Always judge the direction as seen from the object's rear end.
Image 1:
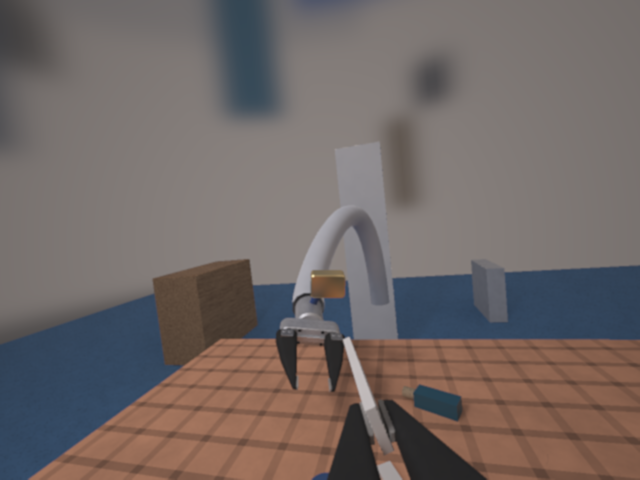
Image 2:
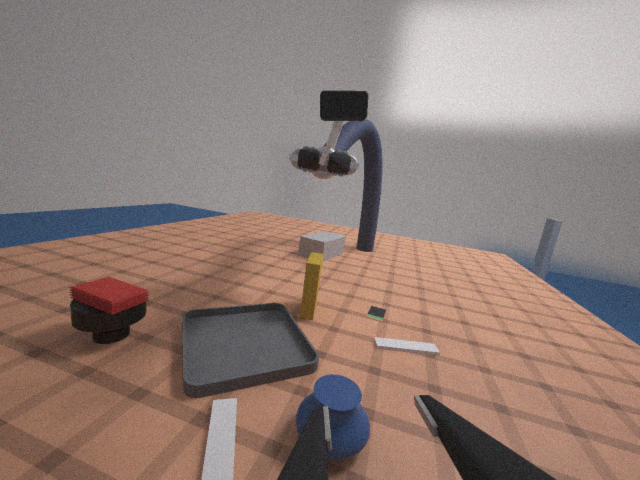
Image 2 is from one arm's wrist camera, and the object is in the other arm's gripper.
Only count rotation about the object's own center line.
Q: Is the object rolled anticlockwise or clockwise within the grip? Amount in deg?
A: Anticlockwise, 17°
